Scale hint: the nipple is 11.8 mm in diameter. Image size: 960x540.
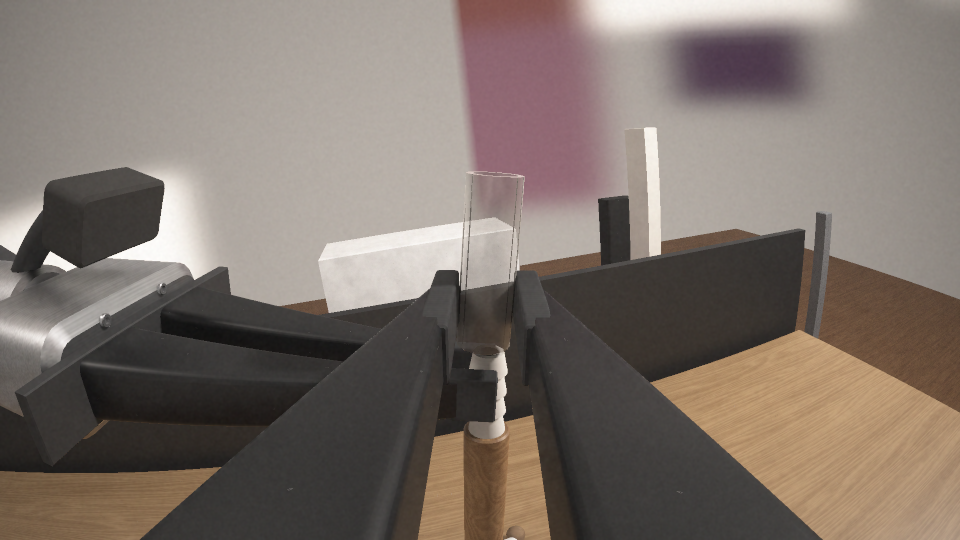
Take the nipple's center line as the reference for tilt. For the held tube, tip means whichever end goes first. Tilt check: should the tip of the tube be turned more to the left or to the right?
right
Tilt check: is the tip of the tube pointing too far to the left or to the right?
left
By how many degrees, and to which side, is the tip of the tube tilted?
3° to the left
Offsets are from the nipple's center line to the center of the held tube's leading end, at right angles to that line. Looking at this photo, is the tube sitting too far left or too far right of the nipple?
It's sitting too far left.
